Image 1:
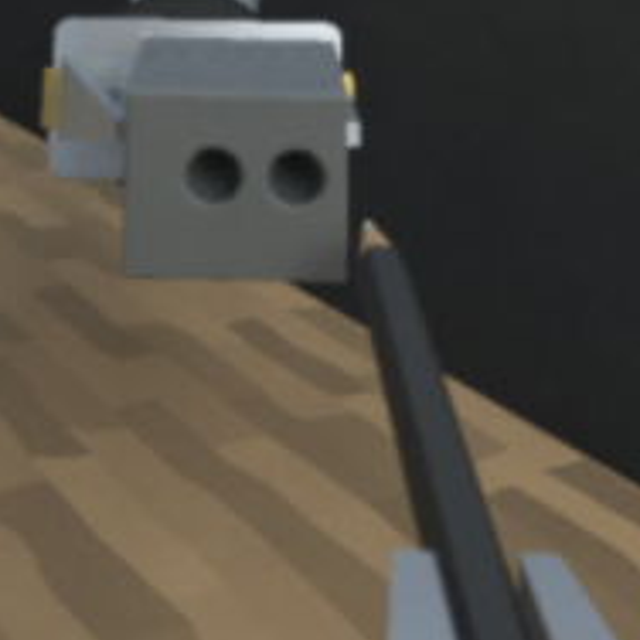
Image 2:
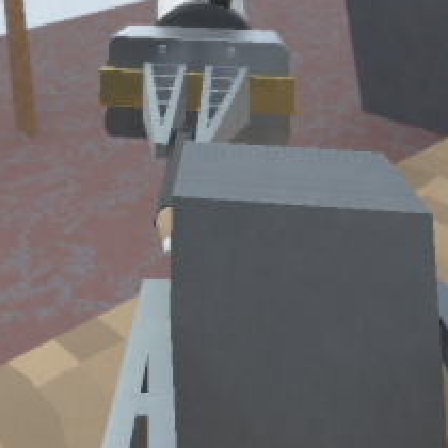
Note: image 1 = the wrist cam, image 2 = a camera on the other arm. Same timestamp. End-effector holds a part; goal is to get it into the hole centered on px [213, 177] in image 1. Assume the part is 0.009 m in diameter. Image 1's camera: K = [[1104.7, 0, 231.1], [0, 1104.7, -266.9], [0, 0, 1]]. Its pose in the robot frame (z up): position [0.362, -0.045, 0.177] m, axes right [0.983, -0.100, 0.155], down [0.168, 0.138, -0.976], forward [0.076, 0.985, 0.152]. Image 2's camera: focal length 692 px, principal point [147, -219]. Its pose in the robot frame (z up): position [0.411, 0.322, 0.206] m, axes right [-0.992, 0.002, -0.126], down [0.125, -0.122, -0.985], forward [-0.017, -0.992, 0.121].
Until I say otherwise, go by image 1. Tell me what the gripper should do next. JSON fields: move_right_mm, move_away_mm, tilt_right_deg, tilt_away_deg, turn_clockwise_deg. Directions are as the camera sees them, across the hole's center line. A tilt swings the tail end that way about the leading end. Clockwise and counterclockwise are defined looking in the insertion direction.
{"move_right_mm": -27.5, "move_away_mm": -9.5, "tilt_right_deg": -1, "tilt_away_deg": -1, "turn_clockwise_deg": 0}
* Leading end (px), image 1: [367, 223]
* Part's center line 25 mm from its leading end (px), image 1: [387, 294]
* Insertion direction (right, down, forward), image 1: [0.02, 0.01, 1.00]
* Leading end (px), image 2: [168, 252]
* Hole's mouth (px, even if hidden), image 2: [303, 229]
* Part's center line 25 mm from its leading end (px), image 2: [173, 213]
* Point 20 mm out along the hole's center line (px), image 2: [294, 198]
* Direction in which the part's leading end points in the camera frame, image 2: [-0.08, -0.27, -0.96]
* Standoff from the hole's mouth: 2.2 mm
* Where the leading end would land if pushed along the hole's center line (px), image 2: [167, 256]
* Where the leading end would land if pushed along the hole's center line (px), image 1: [366, 217]
